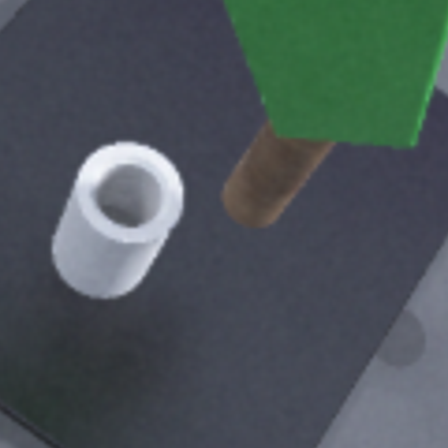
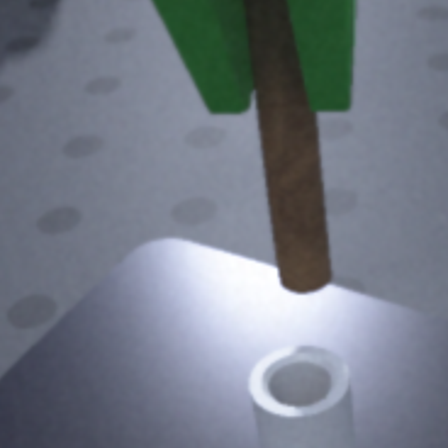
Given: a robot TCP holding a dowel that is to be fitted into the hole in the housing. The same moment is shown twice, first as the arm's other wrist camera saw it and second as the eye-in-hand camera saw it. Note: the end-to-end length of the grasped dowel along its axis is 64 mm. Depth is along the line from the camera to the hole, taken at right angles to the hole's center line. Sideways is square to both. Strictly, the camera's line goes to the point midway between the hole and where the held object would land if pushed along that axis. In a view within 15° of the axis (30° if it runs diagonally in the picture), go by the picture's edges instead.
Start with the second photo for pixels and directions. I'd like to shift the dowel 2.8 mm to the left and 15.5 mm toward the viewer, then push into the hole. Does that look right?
Yes. It's already straight, so go ahead.
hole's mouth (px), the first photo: [130, 192]
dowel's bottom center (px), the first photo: [252, 199]
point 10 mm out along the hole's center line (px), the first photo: [146, 161]
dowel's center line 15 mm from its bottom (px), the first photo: [286, 150]
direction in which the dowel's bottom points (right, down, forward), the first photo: [-0.37, 0.27, 0.89]
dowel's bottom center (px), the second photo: [305, 276]
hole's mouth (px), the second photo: [299, 379]
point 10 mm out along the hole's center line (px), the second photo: [293, 330]
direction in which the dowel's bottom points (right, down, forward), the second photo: [0.01, 0.80, 0.59]
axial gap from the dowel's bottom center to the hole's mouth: 7.2 mm
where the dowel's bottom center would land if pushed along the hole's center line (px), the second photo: [309, 311]
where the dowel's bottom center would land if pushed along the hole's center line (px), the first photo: [237, 219]
